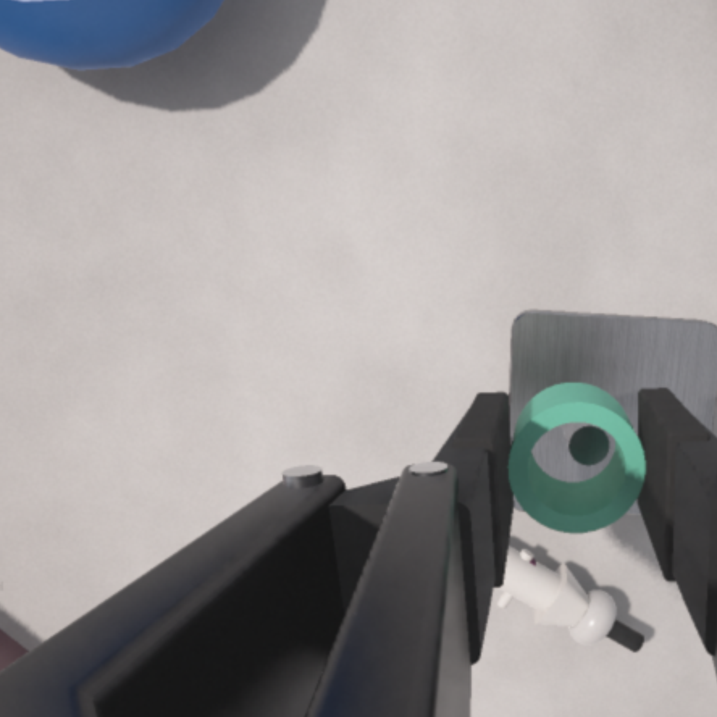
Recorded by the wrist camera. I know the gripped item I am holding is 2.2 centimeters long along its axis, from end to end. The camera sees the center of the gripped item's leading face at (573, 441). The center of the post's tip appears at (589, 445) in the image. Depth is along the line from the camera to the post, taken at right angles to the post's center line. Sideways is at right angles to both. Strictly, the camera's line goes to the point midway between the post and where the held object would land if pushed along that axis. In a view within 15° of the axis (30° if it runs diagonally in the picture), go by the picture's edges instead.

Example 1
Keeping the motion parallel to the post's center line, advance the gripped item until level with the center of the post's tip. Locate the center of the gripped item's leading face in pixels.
(570, 433)

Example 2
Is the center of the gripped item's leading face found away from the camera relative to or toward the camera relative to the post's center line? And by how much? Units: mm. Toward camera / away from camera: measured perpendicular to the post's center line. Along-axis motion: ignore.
Toward, 4.4 mm

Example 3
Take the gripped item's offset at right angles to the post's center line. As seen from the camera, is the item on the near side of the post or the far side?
near

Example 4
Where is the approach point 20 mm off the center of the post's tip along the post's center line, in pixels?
(600, 470)

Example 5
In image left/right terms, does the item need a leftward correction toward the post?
No

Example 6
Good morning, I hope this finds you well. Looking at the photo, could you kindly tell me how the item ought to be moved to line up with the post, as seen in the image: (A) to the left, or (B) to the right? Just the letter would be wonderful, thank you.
B

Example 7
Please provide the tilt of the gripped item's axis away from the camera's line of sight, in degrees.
15°

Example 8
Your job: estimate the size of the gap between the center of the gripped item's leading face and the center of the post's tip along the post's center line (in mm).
7.4 mm

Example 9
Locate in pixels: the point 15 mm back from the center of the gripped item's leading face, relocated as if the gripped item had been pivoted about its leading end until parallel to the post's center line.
(579, 460)

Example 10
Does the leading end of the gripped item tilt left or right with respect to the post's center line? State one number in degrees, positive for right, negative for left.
3

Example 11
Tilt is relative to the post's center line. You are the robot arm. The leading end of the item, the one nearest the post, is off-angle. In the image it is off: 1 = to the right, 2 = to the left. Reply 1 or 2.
1
